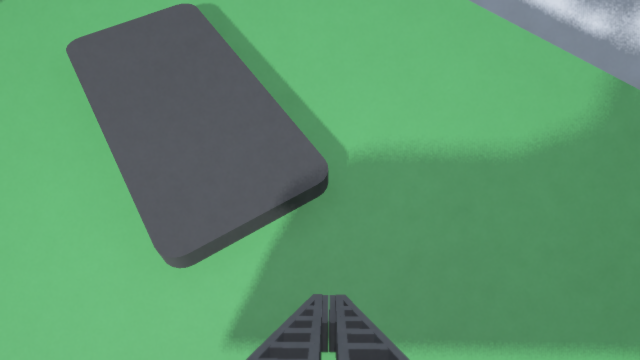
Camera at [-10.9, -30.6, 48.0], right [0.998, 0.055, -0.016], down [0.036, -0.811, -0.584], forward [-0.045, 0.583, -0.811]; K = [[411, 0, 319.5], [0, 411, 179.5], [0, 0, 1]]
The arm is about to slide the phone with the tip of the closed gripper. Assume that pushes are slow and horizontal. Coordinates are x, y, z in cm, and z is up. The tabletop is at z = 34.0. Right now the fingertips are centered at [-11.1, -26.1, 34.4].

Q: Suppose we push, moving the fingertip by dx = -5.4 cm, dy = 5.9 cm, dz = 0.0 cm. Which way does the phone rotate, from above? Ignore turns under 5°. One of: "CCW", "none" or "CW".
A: none

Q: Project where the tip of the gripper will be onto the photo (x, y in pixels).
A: [207, 162]
